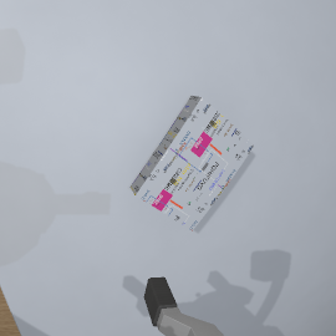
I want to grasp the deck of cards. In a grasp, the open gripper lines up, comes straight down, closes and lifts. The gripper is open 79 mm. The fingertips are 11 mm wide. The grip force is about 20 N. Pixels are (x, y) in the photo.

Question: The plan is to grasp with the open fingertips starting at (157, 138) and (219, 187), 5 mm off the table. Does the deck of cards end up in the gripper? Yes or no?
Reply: Yes
